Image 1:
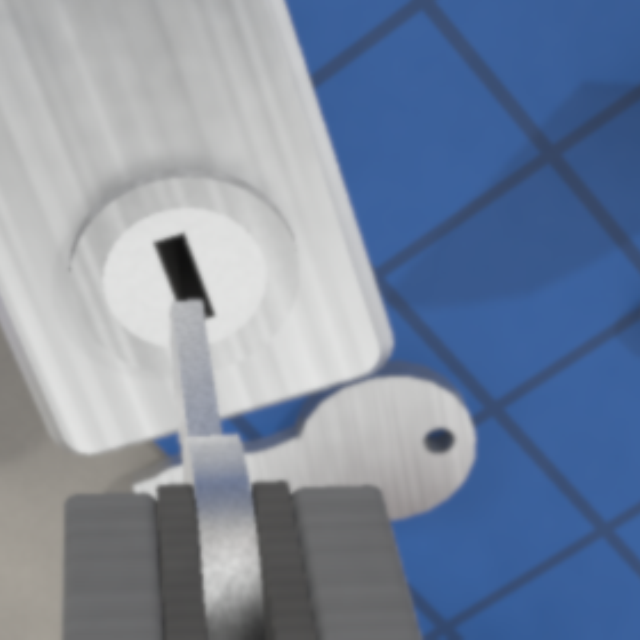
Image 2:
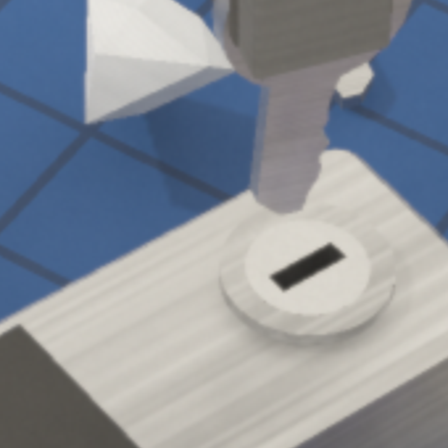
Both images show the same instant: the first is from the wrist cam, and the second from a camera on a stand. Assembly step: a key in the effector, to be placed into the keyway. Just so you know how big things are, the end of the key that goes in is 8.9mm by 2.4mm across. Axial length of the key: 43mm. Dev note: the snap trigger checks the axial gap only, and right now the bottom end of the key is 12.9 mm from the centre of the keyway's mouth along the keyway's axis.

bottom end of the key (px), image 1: x=184, y=324
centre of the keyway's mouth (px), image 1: x=184, y=279
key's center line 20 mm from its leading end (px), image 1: x=205, y=487
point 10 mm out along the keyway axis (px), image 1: x=192, y=340
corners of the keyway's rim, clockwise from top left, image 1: x=152, y=241, x=184, y=231, x=216, y=316, x=184, y=325
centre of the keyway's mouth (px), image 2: x=307, y=267
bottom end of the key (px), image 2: x=287, y=205
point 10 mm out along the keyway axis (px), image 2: x=312, y=210
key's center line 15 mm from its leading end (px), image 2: x=299, y=112
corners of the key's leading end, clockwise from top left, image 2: x=272, y=200, x=294, y=195, x=301, y=210, x=280, y=215
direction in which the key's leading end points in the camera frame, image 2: [-0.11, 0.71, 0.70]
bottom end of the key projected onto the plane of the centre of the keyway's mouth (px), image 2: x=281, y=279
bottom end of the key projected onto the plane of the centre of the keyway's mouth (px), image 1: x=175, y=245

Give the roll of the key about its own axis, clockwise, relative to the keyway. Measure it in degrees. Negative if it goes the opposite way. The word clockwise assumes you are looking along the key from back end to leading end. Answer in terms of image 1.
+17

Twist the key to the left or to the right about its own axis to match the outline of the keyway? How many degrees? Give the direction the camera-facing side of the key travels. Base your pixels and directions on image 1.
17 degrees left

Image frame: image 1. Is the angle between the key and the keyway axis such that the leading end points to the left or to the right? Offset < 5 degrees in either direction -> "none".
none

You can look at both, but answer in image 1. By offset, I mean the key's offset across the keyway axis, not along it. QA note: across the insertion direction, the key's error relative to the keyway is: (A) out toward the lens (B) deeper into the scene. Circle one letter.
A

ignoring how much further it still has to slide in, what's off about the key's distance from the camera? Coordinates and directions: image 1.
it's too close

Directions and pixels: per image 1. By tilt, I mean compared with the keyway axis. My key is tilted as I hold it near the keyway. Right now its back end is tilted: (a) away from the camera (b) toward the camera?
a

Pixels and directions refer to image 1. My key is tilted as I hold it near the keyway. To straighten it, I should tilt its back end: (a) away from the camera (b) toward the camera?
b

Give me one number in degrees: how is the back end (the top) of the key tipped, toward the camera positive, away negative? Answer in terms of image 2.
-2°
